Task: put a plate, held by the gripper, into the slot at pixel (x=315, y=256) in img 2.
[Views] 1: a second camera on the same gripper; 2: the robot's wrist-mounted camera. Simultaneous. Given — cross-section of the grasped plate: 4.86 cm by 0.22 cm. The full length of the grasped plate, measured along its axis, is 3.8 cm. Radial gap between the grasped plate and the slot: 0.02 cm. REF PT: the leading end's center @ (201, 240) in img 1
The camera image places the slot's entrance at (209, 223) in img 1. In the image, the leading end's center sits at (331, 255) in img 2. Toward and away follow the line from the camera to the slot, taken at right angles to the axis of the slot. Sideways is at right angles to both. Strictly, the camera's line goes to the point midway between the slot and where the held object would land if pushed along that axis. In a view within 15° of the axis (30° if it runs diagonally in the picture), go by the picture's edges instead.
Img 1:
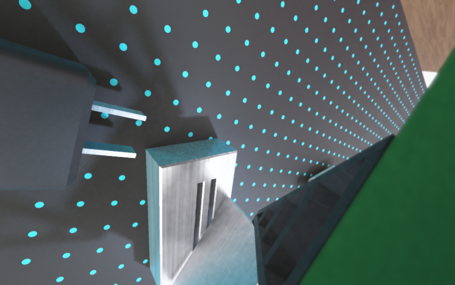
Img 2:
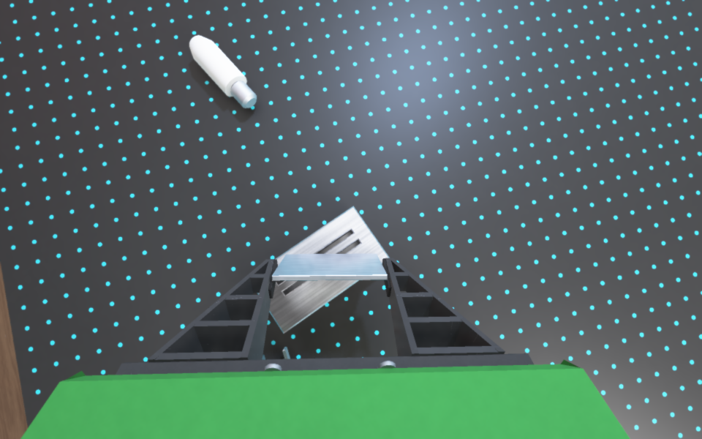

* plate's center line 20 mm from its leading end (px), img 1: (217, 273)
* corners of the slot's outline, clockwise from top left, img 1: (212, 180), (217, 178), (208, 259), (203, 261)
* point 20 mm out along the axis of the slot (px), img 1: (235, 255)
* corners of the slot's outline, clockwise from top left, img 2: (275, 281), (351, 229), (353, 233), (278, 285)
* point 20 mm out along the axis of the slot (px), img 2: (313, 255)
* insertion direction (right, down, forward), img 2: [-0.04, 0.13, 0.99]
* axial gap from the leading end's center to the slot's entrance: 0.9 mm
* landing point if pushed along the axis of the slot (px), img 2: (331, 255)
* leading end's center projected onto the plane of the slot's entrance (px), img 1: (200, 239)
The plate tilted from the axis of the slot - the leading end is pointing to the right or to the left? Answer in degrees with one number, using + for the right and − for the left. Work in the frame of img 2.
1
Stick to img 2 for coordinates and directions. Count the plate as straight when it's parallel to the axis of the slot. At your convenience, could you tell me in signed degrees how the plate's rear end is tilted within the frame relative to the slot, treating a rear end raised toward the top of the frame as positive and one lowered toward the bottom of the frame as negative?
-15°
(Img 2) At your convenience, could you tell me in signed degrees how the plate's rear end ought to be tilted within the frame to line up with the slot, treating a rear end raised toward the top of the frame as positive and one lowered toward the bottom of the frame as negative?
+15°
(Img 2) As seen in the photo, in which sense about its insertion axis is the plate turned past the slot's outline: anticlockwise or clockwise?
clockwise
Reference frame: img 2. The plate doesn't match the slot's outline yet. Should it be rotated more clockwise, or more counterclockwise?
It should be rotated more counterclockwise.
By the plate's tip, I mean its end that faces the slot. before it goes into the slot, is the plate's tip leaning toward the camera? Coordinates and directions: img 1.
no
